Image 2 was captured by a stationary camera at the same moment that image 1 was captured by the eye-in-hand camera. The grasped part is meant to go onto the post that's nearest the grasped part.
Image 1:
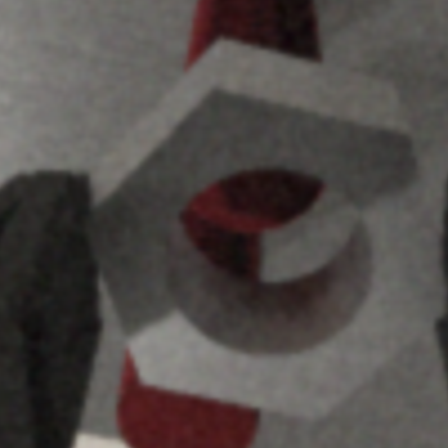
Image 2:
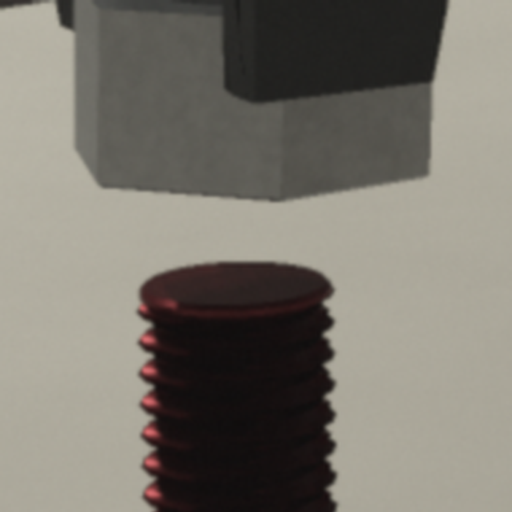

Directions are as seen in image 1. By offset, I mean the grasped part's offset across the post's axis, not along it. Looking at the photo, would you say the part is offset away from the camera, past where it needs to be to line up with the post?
No
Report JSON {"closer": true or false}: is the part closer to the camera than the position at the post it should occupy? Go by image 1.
{"closer": true}
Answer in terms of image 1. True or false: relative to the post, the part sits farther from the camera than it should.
False
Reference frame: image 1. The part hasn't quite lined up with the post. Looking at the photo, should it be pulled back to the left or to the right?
It should be pulled back to the left.
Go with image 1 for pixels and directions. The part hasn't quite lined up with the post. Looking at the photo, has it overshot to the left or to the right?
It has overshot to the right.
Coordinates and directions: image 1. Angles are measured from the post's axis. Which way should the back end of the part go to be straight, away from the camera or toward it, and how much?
Away from the camera, 2 degrees.
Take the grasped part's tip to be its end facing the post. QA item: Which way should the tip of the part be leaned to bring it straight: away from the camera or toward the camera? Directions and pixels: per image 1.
The tip should be leaned 2° toward the camera.
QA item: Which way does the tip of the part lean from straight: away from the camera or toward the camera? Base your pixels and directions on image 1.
The tip leans 2° away from the camera.
